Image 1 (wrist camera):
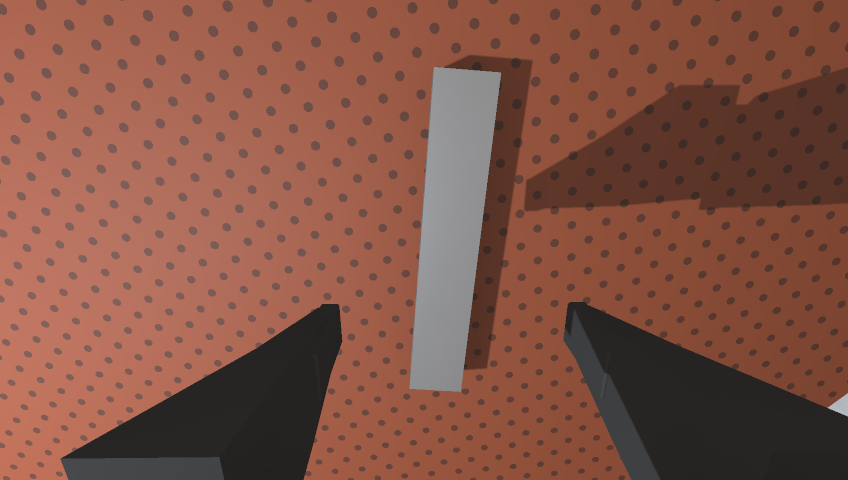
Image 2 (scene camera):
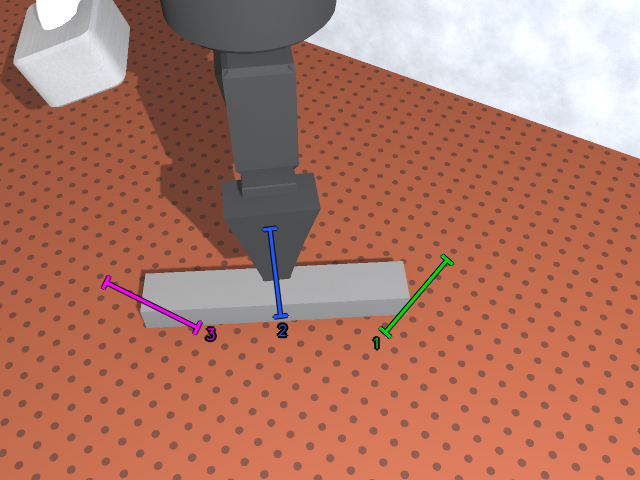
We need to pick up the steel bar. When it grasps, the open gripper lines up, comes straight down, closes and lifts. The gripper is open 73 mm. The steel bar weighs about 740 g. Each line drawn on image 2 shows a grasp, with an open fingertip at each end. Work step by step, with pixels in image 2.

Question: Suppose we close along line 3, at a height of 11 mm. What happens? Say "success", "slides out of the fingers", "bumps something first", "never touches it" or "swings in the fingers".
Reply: Open fingertips: [106, 282] and [197, 327]
Way in: clear.
The fingers overlap it by 8 mm from their tips.
They meet a corner or a slope.
That's too steep for friction to hold.
Answer: slides out of the fingers
